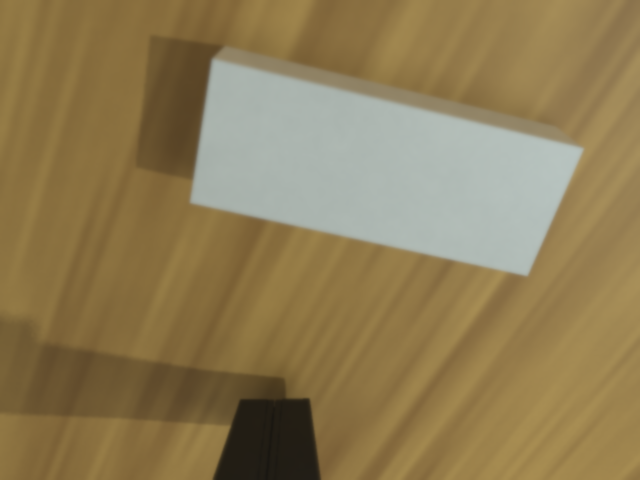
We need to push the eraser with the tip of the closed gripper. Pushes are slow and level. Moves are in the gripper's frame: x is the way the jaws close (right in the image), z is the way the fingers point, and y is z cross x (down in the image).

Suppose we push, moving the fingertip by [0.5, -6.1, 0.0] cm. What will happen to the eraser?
It slides, and turns clockwise by about 45° (seen from above).
